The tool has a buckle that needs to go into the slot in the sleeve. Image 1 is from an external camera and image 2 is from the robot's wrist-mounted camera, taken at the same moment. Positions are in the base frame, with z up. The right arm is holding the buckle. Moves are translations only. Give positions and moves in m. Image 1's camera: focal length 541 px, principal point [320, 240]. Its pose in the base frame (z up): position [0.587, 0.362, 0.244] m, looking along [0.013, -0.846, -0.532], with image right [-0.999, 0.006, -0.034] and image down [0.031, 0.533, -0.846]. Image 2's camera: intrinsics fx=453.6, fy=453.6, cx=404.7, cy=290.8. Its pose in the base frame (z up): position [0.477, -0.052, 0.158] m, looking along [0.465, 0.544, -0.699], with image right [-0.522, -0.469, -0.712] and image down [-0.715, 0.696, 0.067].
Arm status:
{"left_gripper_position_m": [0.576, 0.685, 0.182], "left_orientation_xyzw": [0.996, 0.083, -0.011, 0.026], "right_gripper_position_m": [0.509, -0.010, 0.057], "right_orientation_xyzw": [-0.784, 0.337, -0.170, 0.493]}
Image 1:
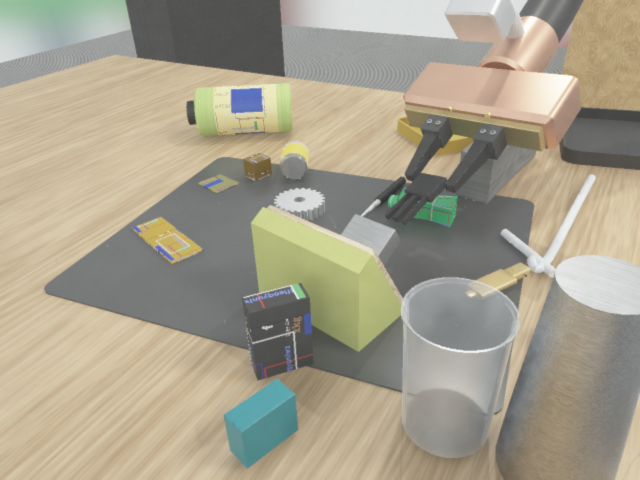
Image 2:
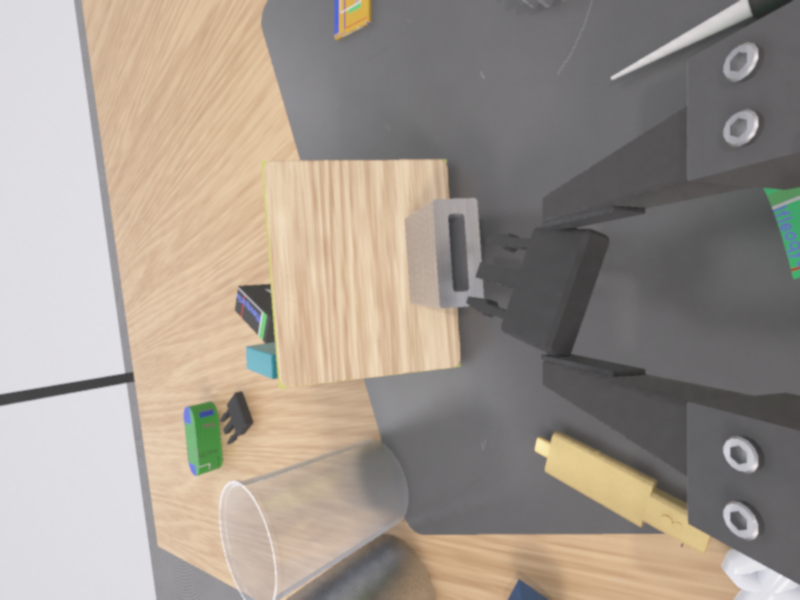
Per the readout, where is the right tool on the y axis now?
-0.010
